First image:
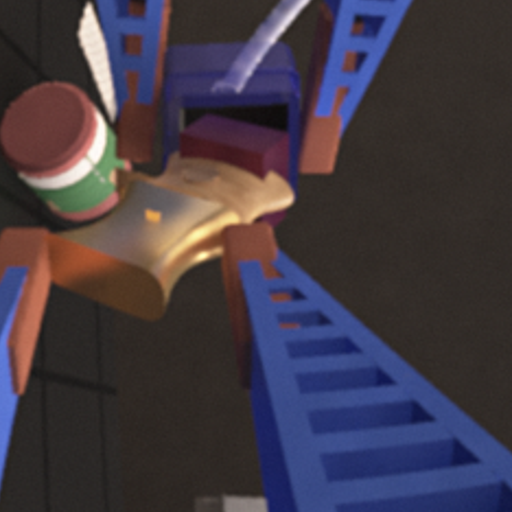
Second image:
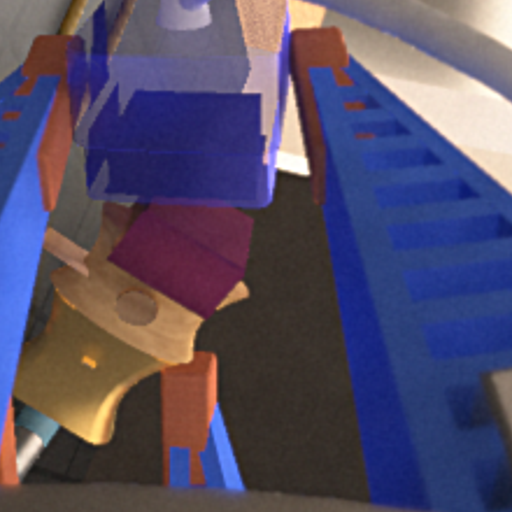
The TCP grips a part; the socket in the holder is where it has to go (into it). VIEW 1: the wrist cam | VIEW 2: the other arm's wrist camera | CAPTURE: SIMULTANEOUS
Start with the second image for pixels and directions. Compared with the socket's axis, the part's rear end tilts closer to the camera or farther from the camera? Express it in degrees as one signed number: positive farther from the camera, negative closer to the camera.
+2
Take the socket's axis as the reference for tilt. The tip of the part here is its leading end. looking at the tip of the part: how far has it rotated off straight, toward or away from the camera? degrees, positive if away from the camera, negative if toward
-2°
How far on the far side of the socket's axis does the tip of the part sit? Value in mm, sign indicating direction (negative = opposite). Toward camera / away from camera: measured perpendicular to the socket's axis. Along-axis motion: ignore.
-2.3
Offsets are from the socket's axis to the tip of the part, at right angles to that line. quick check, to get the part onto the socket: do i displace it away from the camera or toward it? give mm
away from the camera, 2.3 mm
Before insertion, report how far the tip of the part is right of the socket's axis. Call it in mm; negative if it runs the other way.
+1.9
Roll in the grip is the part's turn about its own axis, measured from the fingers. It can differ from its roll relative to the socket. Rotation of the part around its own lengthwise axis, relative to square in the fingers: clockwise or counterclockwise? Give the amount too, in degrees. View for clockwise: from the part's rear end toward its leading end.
Clockwise, 1°
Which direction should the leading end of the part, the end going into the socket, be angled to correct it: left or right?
left
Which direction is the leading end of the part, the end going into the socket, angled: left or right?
right
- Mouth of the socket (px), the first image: (234, 152)
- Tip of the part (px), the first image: (248, 163)
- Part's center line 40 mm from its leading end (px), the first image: (131, 253)
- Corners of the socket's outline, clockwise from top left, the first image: (183, 110), (284, 106), (282, 192), (185, 196)
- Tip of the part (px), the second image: (203, 215)
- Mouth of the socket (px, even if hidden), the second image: (189, 164)
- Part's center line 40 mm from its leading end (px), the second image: (75, 370)
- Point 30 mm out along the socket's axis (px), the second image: (196, 317)
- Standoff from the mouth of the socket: 8.1 mm
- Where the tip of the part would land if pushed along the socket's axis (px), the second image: (202, 170)
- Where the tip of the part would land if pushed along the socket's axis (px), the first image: (245, 144)
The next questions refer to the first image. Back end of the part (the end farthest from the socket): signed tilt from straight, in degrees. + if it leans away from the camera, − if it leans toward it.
-10°
